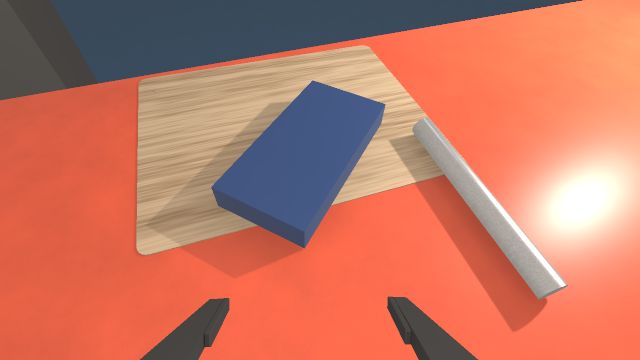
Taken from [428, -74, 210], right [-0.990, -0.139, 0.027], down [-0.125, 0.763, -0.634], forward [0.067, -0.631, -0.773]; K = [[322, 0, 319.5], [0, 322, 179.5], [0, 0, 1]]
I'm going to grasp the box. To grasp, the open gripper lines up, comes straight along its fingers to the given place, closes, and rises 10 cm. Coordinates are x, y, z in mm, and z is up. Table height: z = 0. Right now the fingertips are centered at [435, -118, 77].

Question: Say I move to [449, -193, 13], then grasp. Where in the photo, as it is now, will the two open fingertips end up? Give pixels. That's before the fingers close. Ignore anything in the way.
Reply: [261, 223] and [351, 223]

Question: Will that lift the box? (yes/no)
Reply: no

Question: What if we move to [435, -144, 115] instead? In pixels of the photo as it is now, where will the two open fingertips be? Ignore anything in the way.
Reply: [232, 195] and [406, 196]

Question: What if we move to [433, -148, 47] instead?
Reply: [262, 267] and [381, 266]

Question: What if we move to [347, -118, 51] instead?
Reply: [431, 353] and [570, 351]

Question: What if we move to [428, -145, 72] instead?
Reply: [265, 251] and [400, 250]
